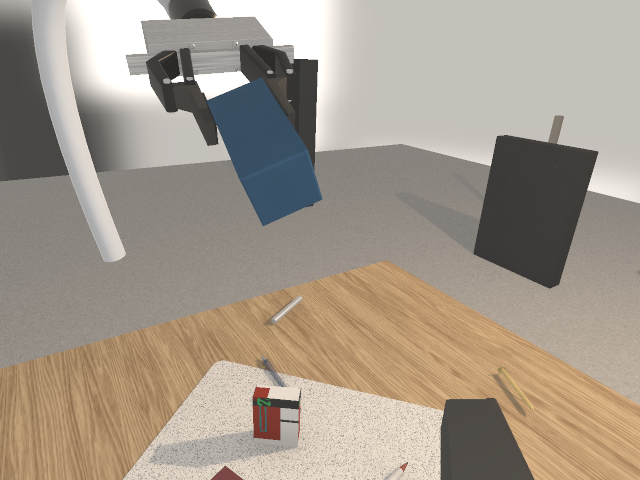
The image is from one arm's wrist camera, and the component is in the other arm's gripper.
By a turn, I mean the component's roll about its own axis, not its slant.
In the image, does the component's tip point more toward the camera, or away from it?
Toward
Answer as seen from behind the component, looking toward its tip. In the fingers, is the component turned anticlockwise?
No
